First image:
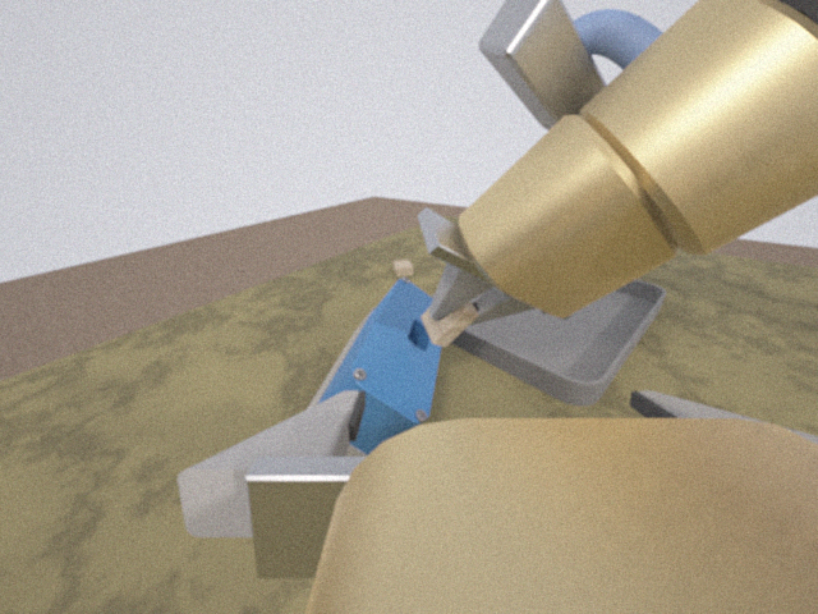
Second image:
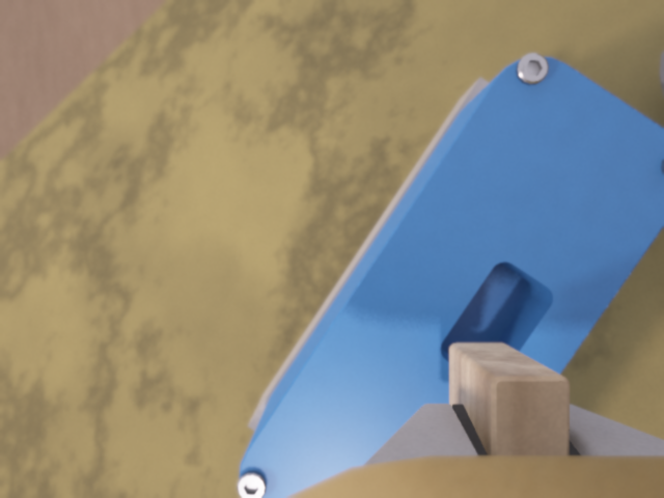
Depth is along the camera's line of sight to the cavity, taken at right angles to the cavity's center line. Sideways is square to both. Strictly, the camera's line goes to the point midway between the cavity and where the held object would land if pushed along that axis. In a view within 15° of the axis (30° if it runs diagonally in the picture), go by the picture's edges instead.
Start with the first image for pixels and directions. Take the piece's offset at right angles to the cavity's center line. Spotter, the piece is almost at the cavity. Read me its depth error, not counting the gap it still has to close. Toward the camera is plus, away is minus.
+13.6 mm

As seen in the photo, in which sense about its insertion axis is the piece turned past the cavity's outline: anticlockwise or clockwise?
anticlockwise

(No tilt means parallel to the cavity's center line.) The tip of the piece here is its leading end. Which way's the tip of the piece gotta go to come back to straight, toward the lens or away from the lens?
Away

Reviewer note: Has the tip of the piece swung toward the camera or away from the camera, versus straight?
The tip has swung 4° toward the camera.
